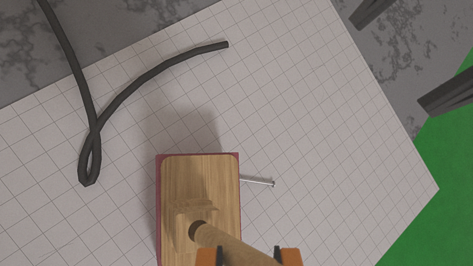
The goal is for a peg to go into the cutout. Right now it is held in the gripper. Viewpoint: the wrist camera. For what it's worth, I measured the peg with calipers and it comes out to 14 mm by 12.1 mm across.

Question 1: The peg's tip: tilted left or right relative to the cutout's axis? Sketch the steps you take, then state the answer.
Tip at (205, 235)
30 mm back along its center line: (233, 253)
If it were straight, that would be at (220, 254)
The difference has a component of 12.8 px right
At about 2.29 px/mm, that's 12.8 / 2.29 = 5.6 mm
Its rear end leans asin(5.6 / 30) = 11° that way, so its tip points left
Answer: Left
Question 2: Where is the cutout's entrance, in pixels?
(199, 231)
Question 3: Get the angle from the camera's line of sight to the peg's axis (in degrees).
28°
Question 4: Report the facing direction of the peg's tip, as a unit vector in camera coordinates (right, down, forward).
[-0.50, 0.07, 0.86]
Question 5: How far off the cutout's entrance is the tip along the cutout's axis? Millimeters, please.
9.7 mm
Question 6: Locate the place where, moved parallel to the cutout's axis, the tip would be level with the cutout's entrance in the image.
(201, 230)
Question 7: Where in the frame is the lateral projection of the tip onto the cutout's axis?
(202, 235)
